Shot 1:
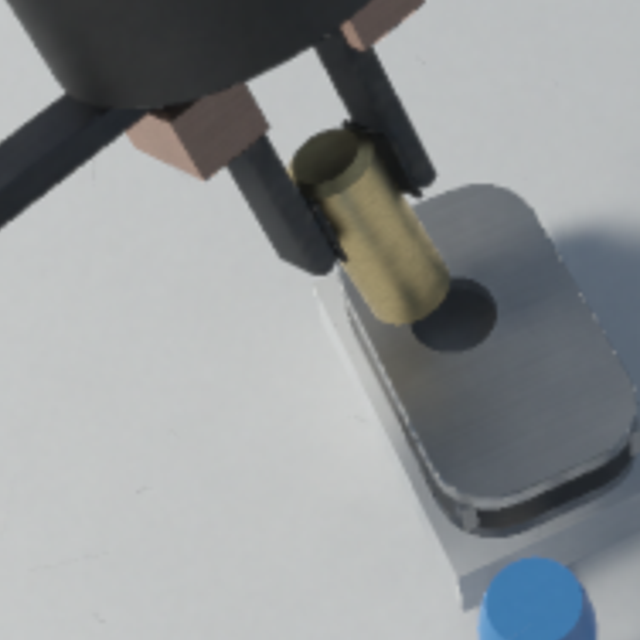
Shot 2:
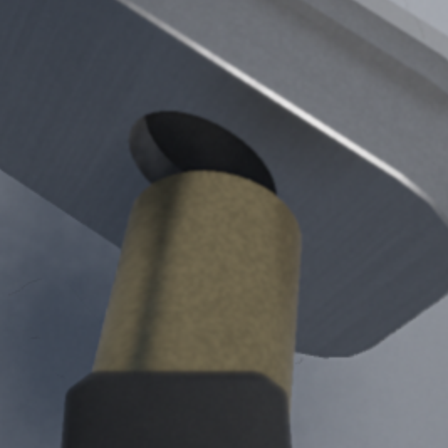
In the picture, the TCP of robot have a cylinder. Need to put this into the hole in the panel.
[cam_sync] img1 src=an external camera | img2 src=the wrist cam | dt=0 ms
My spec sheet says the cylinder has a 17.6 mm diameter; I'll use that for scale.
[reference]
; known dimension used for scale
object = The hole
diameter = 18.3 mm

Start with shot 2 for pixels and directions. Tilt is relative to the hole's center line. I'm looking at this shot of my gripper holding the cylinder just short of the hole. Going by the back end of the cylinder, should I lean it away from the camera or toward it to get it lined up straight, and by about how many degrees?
Away from the camera, 11°
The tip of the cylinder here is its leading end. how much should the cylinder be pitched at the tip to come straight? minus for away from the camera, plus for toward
+11°
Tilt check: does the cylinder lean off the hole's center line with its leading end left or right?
left
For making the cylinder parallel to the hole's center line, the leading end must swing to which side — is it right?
yes
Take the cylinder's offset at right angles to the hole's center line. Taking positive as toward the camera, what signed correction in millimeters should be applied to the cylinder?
-6.3 mm
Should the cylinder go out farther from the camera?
Yes
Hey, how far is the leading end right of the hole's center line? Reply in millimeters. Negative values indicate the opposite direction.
3.9
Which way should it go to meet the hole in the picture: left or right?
Left
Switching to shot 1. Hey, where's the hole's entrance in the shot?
(453, 314)
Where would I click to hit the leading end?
(413, 294)
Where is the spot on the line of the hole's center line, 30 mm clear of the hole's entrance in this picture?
(439, 234)
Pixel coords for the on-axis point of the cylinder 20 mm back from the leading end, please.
(375, 234)
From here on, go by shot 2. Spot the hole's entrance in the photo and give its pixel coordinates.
(200, 169)
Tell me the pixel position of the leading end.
(216, 218)
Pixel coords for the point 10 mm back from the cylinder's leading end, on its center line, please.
(204, 300)
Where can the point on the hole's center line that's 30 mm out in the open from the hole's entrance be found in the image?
(71, 413)
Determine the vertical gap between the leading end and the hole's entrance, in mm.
8.3 mm
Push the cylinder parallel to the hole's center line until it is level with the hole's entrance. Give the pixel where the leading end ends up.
(246, 157)
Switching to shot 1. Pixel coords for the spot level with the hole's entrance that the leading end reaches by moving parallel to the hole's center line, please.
(417, 315)
